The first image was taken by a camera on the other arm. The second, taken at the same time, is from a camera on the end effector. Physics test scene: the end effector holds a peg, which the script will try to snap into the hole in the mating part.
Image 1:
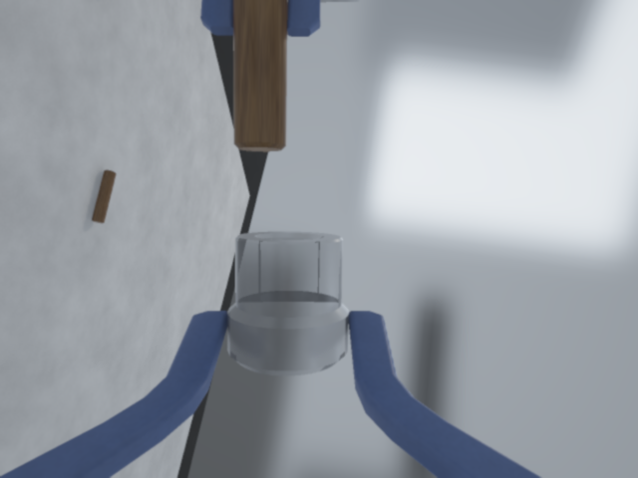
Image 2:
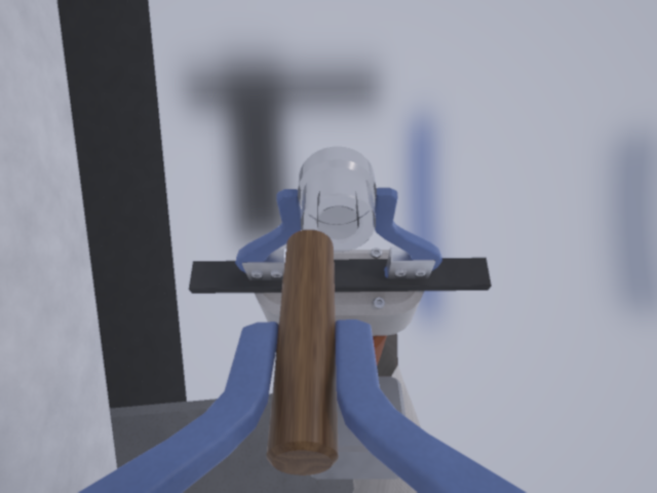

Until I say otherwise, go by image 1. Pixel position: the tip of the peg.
(260, 149)
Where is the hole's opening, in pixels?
(289, 236)
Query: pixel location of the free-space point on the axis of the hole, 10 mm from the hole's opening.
(290, 184)
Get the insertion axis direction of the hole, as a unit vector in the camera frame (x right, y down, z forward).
[-0.02, 0.99, 0.11]
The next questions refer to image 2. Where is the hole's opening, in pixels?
(338, 225)
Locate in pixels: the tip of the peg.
(309, 244)
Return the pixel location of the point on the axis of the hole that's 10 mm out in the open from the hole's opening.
(339, 249)
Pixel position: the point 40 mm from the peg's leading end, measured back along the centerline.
(304, 404)
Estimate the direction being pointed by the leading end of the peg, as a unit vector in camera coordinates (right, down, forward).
[-0.01, -0.67, 0.74]
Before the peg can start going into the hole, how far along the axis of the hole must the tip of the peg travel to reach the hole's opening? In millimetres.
17.5 mm
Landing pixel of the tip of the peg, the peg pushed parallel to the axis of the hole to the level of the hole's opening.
(311, 200)
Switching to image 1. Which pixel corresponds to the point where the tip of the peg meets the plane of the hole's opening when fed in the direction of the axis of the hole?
(260, 231)
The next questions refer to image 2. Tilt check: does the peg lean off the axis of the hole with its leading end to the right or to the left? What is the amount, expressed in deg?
0°
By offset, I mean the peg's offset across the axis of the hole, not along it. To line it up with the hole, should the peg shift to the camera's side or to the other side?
the other side
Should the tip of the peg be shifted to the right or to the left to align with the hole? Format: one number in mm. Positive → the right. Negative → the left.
7.2
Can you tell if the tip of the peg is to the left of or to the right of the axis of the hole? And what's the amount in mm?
left, 7.2 mm
